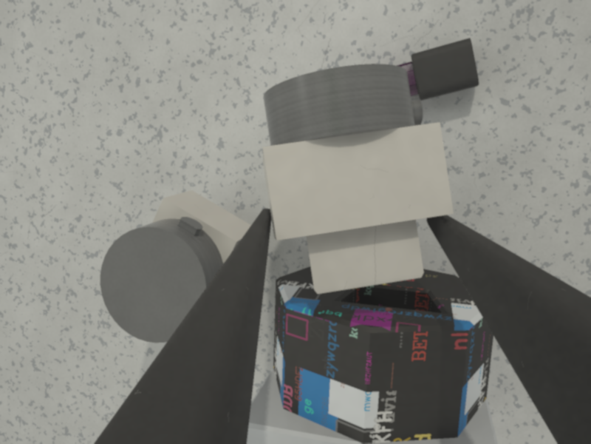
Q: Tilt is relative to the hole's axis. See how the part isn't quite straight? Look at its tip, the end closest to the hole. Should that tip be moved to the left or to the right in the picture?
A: Left
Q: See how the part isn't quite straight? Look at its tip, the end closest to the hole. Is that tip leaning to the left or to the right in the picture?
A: Right
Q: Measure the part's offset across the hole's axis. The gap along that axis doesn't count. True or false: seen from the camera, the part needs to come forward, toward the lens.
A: False
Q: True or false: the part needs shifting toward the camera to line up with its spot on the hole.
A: False
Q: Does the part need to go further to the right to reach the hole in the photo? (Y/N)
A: Y
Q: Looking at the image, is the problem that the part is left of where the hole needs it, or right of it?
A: It's left of it.
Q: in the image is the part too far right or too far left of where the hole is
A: too far left
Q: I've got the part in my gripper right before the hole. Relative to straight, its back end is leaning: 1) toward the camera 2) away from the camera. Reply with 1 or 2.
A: 2
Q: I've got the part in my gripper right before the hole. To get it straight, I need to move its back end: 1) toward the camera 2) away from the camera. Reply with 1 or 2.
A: 1
